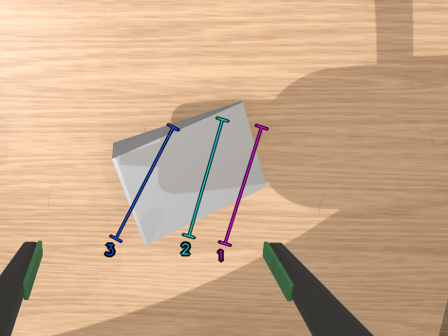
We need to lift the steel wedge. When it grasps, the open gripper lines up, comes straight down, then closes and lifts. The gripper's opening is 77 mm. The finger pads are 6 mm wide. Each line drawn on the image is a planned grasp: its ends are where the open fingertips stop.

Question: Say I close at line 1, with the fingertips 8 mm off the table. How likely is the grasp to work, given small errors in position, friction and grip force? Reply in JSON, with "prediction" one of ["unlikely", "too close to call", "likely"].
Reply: {"prediction": "unlikely"}
